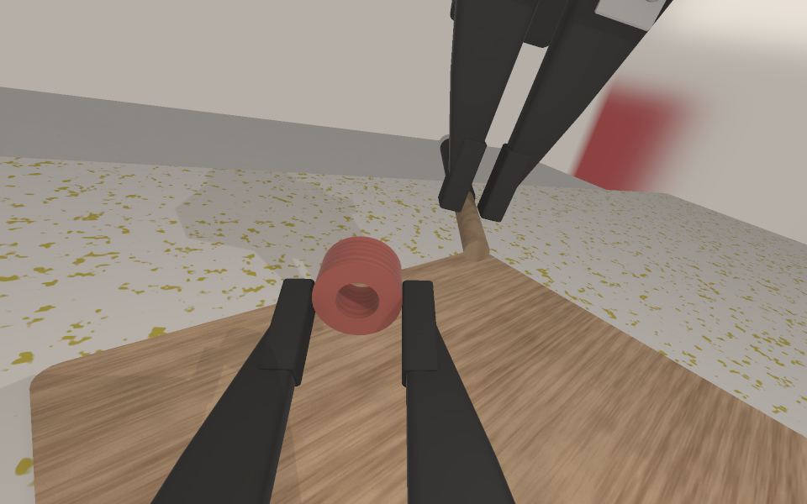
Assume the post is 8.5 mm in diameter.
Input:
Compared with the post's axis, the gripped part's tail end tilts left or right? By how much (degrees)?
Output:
Right, 2 degrees
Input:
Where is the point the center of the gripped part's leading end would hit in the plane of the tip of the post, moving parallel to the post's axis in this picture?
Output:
(365, 247)
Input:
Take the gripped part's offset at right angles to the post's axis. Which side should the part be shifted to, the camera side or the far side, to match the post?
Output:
The far side, 4.3 mm.
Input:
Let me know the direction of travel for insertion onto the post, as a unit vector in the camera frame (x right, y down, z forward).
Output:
[0.00, -0.59, 0.81]
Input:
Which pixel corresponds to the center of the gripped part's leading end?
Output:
(361, 271)
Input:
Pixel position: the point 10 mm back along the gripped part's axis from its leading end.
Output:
(358, 290)
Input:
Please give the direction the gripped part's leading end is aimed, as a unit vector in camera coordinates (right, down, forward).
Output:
[-0.02, -0.49, 0.87]
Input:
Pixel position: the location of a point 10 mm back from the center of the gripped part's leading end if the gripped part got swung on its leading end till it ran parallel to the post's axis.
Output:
(358, 294)
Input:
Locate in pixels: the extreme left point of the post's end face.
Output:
(463, 252)
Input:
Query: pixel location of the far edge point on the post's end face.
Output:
(476, 261)
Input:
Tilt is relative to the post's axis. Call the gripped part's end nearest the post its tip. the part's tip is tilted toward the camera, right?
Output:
no
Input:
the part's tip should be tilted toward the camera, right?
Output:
yes
